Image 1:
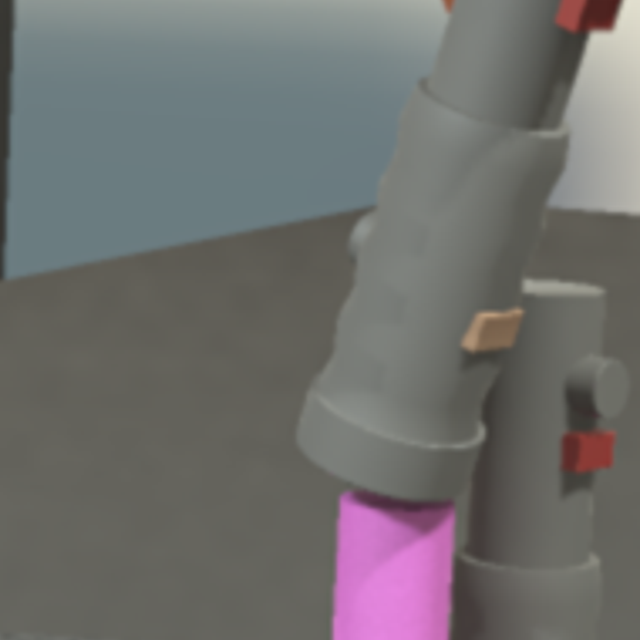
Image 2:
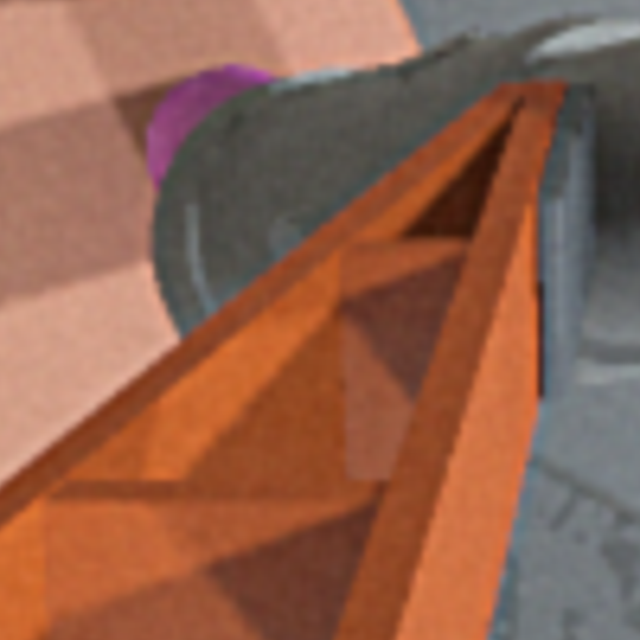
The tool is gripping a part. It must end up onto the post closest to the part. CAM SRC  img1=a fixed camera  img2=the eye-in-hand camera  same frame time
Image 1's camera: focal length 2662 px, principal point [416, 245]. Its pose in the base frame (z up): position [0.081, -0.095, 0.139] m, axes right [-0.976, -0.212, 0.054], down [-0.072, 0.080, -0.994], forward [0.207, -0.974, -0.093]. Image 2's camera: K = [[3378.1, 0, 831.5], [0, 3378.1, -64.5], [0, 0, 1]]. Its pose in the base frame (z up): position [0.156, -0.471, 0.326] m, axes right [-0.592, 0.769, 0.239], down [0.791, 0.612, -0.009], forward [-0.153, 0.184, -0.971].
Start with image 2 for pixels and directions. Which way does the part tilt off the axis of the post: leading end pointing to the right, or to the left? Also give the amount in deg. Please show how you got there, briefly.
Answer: Leading end at [308, 241]
50 mm back along its center line: [614, 194]
If it were straight, that would be at [384, 308]
The difference has a component of 236.7 px to the right
At about 16.63 px/mm, that's 236.7 / 16.63 = 14.2 mm
Its tail end leans asin(14.2 / 50) = 16° that way, so its leading end points to the left
So: left, 16°
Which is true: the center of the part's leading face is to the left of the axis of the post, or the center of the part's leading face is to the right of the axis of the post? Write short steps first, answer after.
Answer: Leading end at [308, 241], post at [287, 193]
Gap along the axis ≈ 5.7 mm
Pushed straight on, it lands at [301, 235]
Its miss has a component of 13.9 px to the right
Scale that way ≈ 13.47 px/mm
Offset = 13.9 / 13.47 = 1.0 mm
So: right
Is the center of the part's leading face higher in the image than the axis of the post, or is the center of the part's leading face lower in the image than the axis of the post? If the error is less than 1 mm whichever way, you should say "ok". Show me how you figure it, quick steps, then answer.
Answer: Leading end at [308, 241], post at [287, 193]
Gap along the axis ≈ 5.7 mm
Pushed straight on, it lands at [301, 235]
Its miss has a component of 42.9 px toward the bottom of the picture
Scale that way ≈ 13.36 px/mm
Offset = 42.9 / 13.36 = 3.2 mm
So: lower
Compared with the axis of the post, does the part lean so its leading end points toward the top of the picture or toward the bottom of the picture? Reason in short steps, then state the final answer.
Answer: Leading end at [308, 241]
50 mm back along its center line: [614, 194]
If it were straight, that would be at [384, 308]
The difference has a component of 105.8 px toward the top of the picture
At about 16.73 px/mm, that's 105.8 / 16.73 = 6.3 mm
Its tail end leans asin(6.3 / 50) = 7° that way, so its leading end points toward the bottom of the picture
So: down
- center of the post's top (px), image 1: [397, 499]
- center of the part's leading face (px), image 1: [381, 460]
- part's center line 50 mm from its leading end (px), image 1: [490, 116]
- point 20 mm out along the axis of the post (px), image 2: [311, 211]
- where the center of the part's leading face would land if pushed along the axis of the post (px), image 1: [379, 502]
